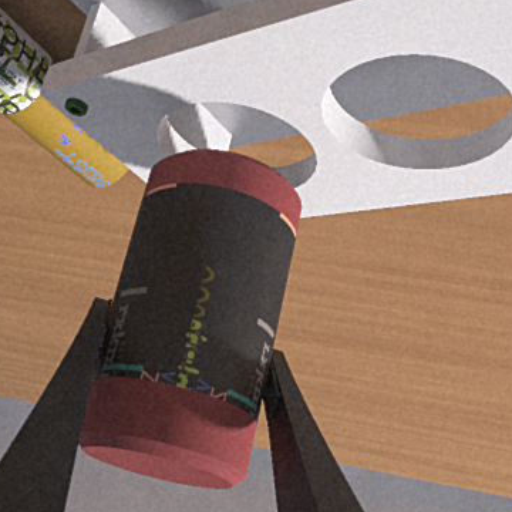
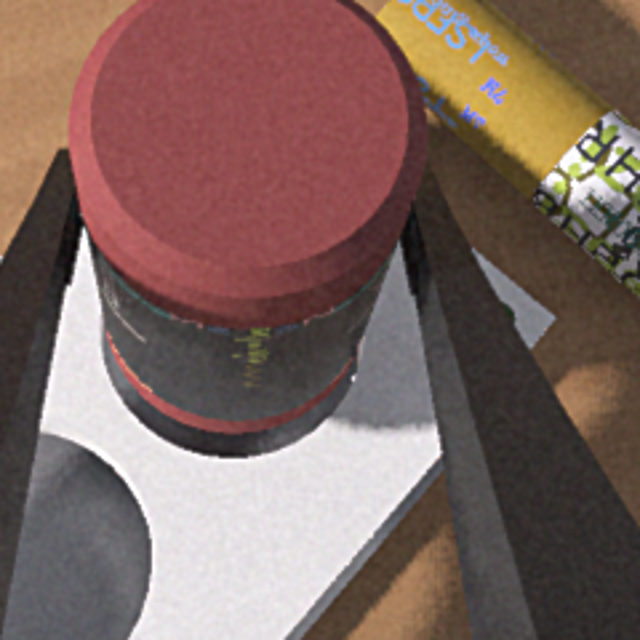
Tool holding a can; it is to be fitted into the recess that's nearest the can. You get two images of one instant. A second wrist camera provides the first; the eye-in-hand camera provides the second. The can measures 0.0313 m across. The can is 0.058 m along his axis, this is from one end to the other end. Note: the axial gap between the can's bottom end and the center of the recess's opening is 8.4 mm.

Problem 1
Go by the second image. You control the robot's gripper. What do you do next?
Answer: It's lined up and straight, so slide it straight in.
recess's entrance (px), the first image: (235, 151)
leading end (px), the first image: (226, 186)
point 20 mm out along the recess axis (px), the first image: (214, 238)
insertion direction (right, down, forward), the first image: [0.22, -0.91, 0.34]
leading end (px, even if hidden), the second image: (234, 307)
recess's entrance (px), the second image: (232, 325)
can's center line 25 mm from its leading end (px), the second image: (239, 239)
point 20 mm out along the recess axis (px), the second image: (235, 277)
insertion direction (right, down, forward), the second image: [-0.03, 0.40, 0.92]
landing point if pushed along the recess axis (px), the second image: (233, 326)
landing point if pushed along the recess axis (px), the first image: (235, 151)
